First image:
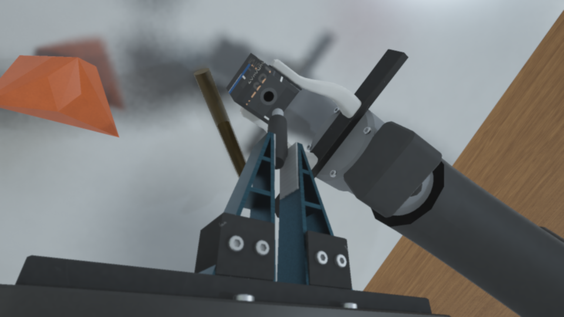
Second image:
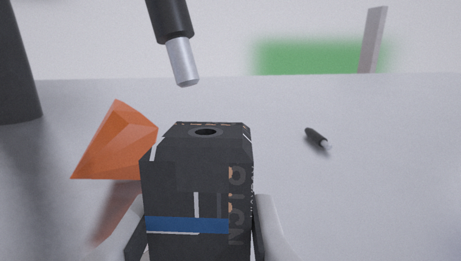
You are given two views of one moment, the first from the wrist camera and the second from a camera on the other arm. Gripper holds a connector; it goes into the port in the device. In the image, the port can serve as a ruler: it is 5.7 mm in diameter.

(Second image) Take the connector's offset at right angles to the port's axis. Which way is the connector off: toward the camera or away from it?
Toward the camera, 3.4 mm.

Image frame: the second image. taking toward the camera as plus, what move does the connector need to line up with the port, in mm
-3.4 mm

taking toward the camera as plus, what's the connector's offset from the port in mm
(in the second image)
+3.4 mm

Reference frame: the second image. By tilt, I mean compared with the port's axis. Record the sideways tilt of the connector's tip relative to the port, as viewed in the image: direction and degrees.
Right, 14°

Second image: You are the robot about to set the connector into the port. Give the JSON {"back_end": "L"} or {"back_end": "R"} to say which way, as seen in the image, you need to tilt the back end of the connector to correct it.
{"back_end": "R"}

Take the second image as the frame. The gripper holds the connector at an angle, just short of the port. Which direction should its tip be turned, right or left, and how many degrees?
Left, 14 degrees

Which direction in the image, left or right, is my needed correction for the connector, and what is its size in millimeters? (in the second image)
Right, 3.6 mm

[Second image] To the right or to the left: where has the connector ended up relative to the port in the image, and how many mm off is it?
To the left, 3.6 mm

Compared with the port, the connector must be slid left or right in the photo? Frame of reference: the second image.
Right

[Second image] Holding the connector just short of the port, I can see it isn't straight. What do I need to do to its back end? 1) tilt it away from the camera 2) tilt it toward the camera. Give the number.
2
